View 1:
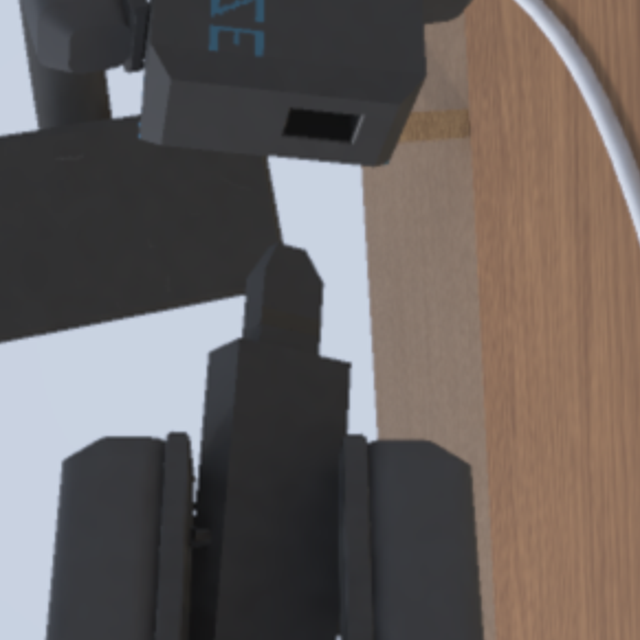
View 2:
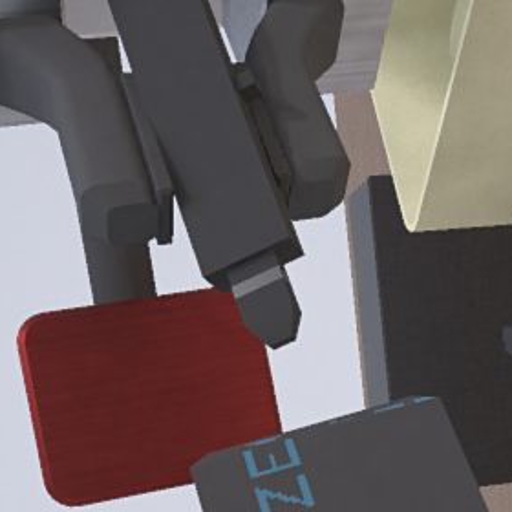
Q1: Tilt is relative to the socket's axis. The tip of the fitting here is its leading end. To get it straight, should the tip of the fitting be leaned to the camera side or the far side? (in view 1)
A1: Lean it 10.6° to the far side.
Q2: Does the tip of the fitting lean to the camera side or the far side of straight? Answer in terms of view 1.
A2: It leans to the camera side, by 10.6°.
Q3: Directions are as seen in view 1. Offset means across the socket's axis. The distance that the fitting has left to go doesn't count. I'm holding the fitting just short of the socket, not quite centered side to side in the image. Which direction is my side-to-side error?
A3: Leftward.
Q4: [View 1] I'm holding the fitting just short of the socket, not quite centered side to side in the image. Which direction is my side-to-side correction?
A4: Rightward.
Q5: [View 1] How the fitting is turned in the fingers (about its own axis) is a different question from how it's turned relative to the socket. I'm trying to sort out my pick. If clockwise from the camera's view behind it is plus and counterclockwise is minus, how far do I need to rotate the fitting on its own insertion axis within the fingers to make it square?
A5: -28.6°
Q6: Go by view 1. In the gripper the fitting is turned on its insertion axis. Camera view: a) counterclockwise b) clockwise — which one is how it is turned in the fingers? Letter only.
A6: b
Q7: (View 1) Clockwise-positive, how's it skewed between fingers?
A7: +28.6°
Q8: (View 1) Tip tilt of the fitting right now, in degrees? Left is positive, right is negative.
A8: -3.8°
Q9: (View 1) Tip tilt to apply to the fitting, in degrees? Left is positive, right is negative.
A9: +3.8°
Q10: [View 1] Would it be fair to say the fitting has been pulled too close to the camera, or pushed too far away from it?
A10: pulled
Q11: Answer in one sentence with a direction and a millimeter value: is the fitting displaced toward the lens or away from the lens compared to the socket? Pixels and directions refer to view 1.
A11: It is displaced 0.9 mm toward the lens.
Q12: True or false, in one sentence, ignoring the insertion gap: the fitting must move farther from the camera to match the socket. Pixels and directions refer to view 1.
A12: True, it must move farther from the camera.
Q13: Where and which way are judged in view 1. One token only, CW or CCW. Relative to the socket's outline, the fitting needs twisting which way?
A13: CCW
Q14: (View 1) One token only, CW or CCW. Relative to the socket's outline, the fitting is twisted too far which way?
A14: CW
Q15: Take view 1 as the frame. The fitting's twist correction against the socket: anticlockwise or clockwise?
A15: The twist correction is anticlockwise.
